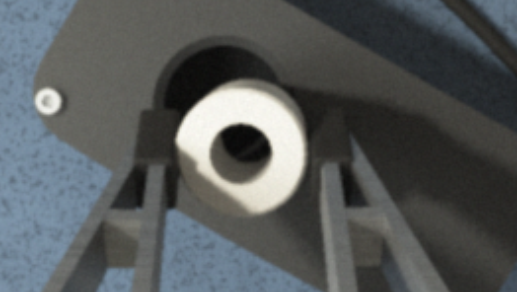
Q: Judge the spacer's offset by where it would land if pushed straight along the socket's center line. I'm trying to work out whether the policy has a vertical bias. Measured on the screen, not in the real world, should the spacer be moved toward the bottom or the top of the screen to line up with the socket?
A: Top
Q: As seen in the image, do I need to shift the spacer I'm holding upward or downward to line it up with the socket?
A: upward
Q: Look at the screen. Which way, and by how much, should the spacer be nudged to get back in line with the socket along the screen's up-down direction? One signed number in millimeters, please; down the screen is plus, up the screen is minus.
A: -5.7 mm
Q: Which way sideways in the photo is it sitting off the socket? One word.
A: right
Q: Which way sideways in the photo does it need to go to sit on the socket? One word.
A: left
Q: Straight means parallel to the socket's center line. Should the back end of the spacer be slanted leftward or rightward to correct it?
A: It should be slanted rightward.
